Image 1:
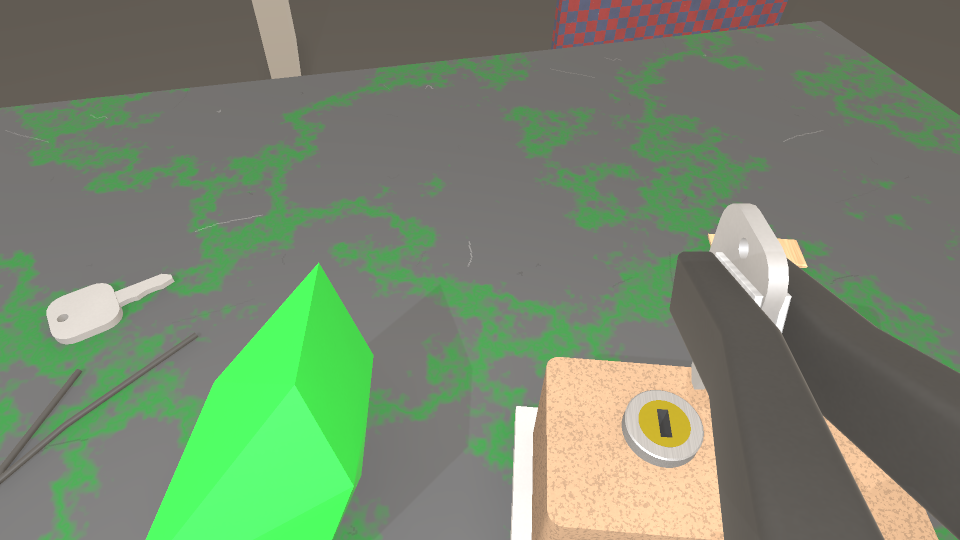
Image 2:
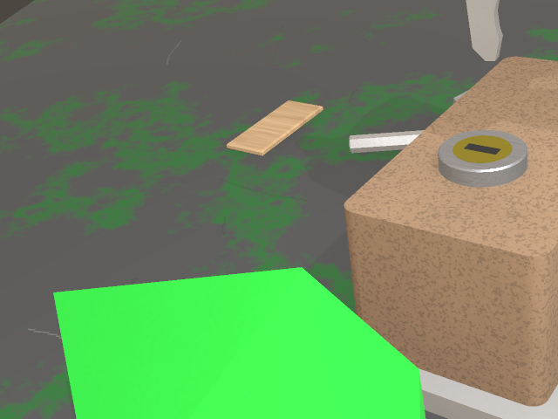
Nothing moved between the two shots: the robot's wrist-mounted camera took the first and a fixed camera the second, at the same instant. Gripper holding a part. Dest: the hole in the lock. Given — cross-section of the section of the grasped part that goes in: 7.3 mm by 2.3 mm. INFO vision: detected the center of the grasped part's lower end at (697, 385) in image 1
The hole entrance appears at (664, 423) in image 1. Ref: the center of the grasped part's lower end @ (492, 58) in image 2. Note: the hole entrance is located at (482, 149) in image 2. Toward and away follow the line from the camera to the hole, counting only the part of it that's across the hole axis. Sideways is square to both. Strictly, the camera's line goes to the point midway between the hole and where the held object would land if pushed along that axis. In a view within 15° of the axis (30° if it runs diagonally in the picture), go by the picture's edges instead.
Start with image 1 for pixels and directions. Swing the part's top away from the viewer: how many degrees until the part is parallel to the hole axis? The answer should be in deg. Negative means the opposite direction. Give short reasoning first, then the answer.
Bottom at (697, 385)
30 mm back along its center line: (736, 289)
If it were straight, that would be at (745, 300)
The difference has a component of 6.8 px away from the viewer
At about 3.62 px/mm, that's 6.8 / 3.62 = 1.9 mm
Its top leans asin(1.9 / 30) = 4° that way, so its bottom points toward the viewer
=> -4
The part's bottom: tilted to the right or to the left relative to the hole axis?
Right
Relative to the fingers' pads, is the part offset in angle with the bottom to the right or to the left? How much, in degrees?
0 degrees
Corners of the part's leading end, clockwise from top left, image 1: (691, 381), (701, 381), (704, 389), (694, 389)
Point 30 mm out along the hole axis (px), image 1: (700, 356)
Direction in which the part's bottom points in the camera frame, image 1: [0.00, 0.75, 0.66]
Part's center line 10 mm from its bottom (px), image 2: (486, 15)
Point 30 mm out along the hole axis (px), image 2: (479, 23)
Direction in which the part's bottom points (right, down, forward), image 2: [0.23, 0.85, 0.48]
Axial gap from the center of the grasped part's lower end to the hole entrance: 21.6 mm
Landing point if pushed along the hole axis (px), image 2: (493, 147)
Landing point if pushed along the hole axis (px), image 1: (672, 430)
